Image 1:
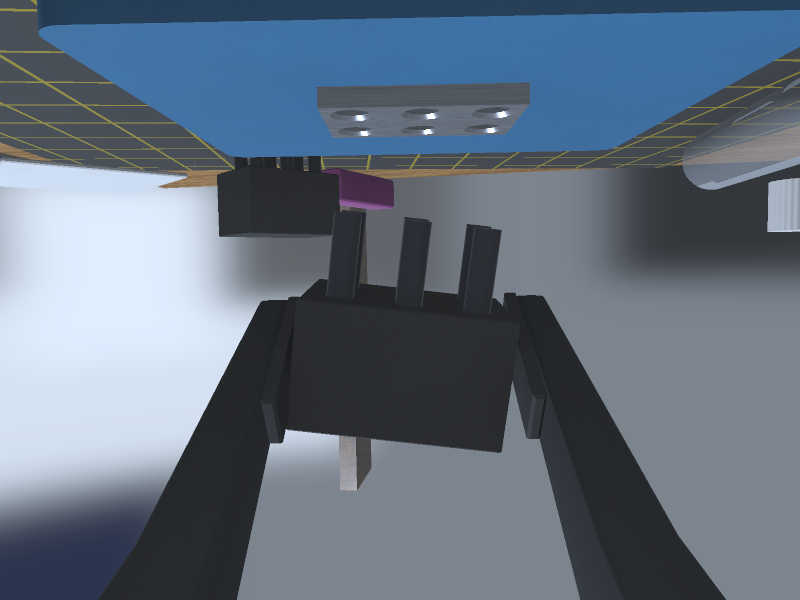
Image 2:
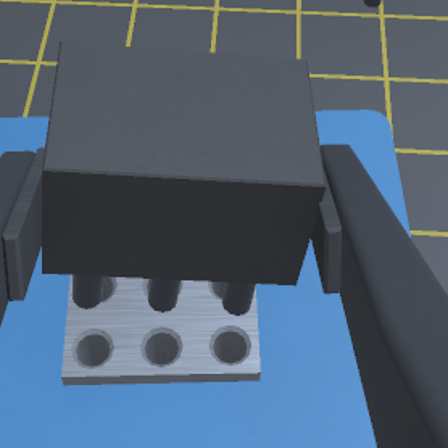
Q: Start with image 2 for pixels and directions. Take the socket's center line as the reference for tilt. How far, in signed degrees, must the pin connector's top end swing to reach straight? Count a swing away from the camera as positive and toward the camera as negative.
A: -5°
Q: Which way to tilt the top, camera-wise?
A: Toward the camera.
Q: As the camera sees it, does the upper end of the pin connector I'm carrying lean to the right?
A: Yes
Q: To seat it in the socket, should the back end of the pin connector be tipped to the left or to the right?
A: left
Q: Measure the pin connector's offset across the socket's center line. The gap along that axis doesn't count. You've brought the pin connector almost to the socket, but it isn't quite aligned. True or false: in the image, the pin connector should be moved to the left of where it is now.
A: True
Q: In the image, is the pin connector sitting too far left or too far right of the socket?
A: Right
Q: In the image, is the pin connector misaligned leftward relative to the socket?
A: No
